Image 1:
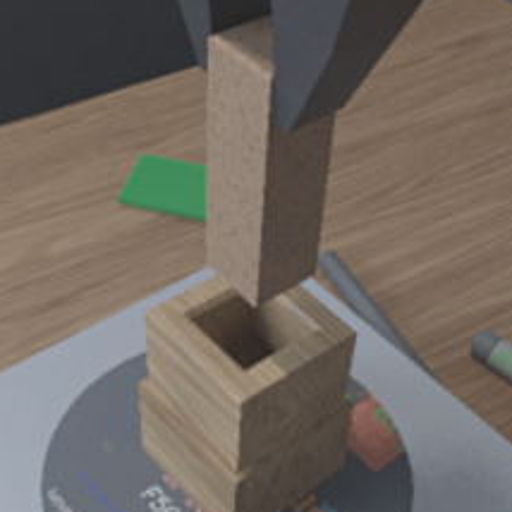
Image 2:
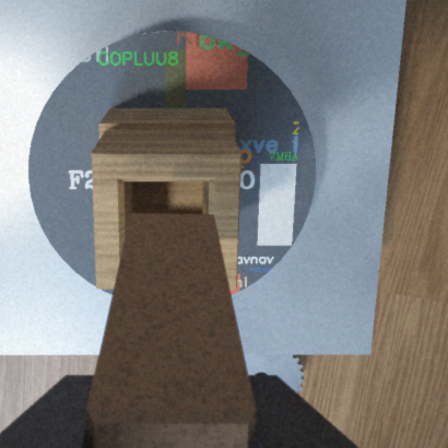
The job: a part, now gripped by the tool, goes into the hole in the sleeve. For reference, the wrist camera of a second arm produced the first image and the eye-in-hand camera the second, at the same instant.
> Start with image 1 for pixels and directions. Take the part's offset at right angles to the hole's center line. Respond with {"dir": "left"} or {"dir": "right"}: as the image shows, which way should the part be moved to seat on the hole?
{"dir": "left"}
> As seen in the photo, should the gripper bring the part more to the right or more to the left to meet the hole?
It should bring it more to the left.
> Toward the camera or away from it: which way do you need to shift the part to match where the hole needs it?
Away
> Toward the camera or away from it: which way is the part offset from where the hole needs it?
Toward
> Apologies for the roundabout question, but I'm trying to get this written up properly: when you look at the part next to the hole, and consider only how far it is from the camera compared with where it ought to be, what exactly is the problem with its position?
It's too close to the camera
